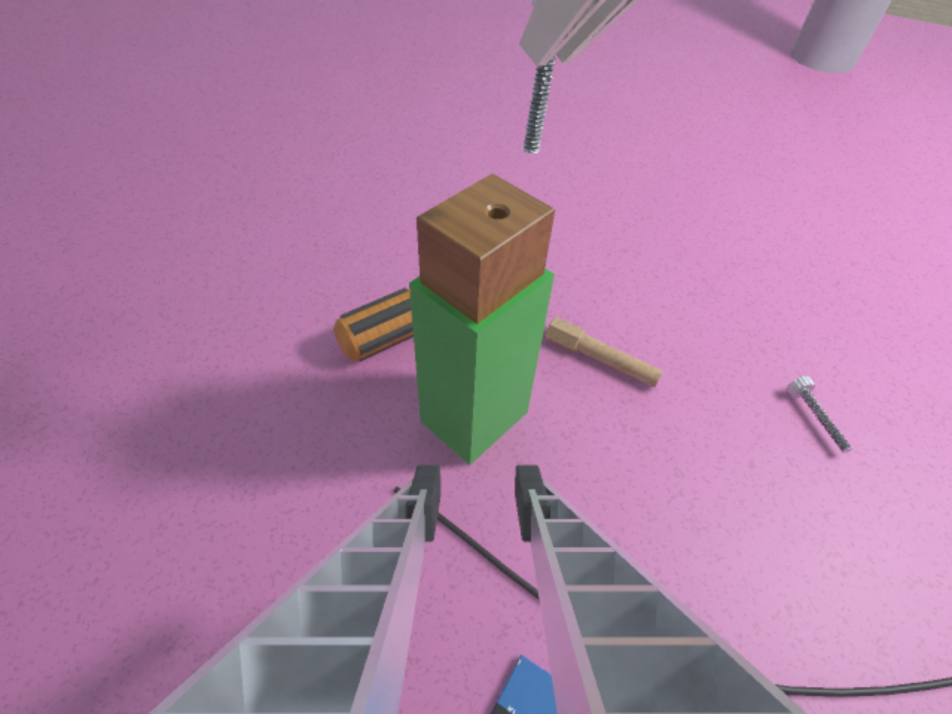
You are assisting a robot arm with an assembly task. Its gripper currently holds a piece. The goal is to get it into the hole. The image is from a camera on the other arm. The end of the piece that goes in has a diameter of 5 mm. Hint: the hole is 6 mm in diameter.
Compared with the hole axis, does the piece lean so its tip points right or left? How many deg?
3 degrees left

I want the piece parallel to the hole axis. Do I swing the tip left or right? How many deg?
3 degrees right

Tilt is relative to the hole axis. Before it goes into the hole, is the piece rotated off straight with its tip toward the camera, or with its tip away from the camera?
It's rotated with its tip toward the camera.

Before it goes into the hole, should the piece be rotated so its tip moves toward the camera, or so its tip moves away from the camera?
It should be rotated so its tip moves away from the camera.

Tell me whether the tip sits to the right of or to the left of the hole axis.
right

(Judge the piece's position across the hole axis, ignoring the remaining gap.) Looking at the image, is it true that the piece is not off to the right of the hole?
No
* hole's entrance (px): [497, 211]
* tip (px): [530, 151]
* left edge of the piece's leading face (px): [522, 149]
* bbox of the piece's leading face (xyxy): [522, 148, 538, 153]
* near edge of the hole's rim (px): [496, 217]
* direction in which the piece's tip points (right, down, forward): [-0.12, 0.79, 0.59]
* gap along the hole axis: 21.2 mm
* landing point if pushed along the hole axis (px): [523, 213]
